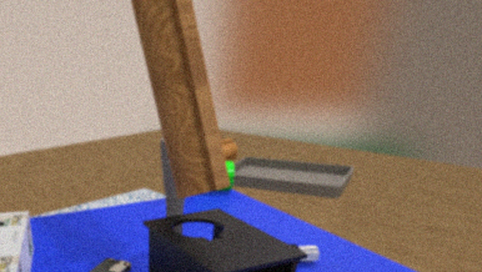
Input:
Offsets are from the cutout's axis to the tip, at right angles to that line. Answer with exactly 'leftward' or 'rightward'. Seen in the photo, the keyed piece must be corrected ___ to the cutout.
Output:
leftward

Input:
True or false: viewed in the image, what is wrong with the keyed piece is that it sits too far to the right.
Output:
True

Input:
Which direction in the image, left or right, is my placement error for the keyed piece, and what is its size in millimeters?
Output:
Right, 2 mm

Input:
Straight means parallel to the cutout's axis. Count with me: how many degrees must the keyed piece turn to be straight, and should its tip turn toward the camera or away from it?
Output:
13 degrees, away from the camera.

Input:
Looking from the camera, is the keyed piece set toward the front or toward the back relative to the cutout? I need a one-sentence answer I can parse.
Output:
It is set toward the front.

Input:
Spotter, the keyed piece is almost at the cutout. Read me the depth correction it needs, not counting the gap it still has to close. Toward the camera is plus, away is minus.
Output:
-11 mm

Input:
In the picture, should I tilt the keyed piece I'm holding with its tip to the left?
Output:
Yes

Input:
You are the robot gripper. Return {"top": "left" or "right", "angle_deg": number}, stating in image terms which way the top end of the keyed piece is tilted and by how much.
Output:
{"top": "left", "angle_deg": 16}
